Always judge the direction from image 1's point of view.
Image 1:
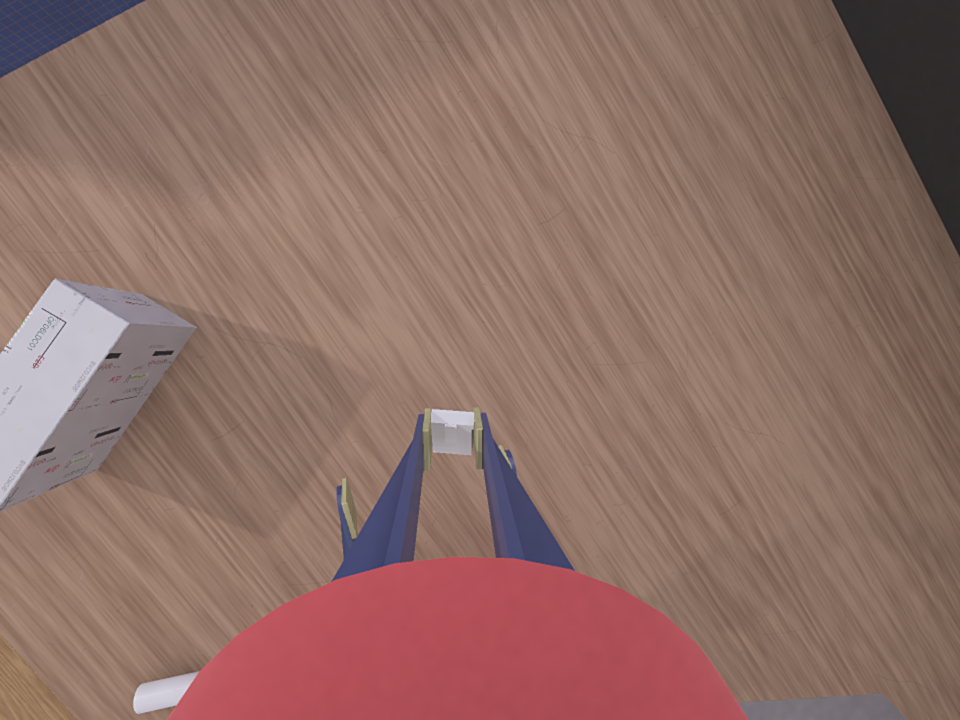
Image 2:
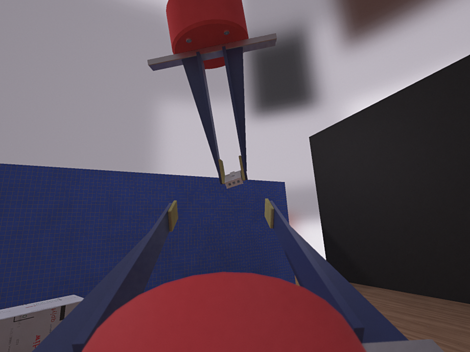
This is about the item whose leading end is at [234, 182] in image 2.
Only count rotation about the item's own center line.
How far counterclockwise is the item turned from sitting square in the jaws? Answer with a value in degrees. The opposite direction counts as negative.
-9
